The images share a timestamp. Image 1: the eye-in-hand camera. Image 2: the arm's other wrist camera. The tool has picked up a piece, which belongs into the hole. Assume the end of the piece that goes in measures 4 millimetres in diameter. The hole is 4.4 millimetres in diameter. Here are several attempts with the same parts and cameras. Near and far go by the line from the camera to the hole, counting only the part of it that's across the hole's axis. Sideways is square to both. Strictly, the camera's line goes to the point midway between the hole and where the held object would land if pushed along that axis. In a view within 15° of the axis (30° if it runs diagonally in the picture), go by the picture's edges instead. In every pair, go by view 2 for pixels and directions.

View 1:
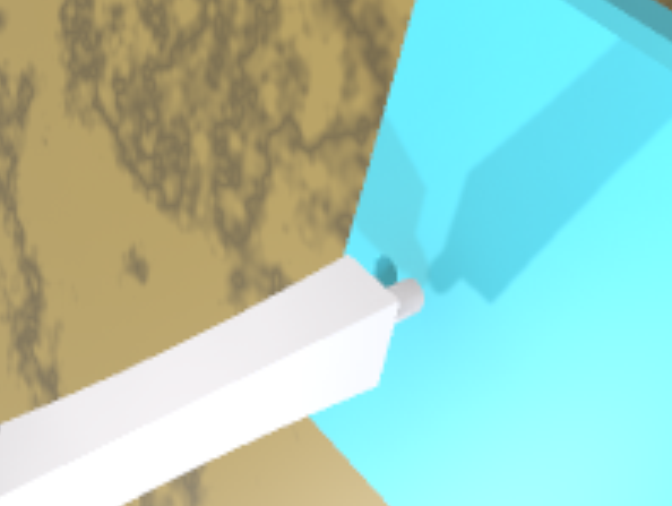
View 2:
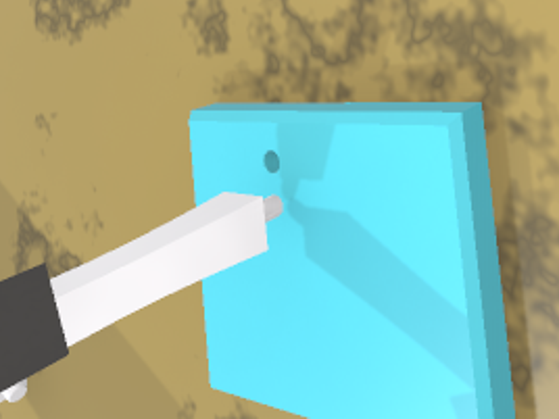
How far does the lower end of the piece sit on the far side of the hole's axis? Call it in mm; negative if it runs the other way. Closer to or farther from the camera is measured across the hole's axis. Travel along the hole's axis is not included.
0
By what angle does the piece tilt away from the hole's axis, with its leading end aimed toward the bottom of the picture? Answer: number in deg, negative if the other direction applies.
0
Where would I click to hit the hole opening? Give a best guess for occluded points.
(271, 162)

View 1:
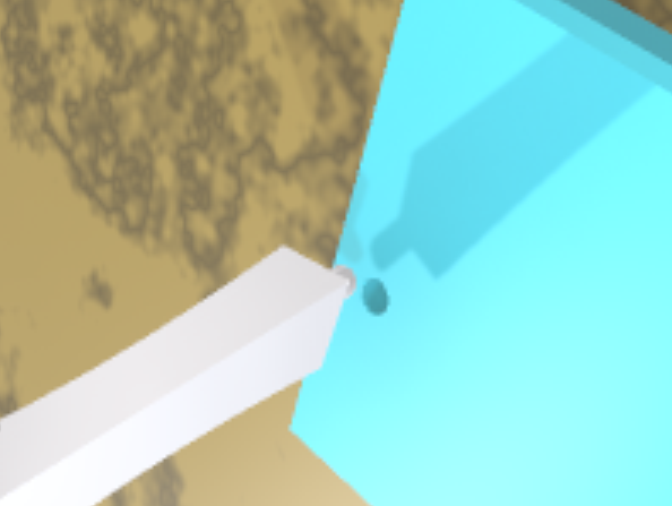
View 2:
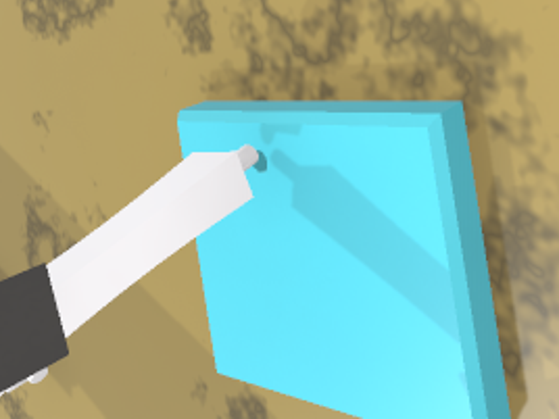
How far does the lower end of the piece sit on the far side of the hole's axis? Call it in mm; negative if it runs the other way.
-3
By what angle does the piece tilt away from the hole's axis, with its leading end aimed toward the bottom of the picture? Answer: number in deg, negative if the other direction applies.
-12
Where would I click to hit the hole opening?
(259, 161)
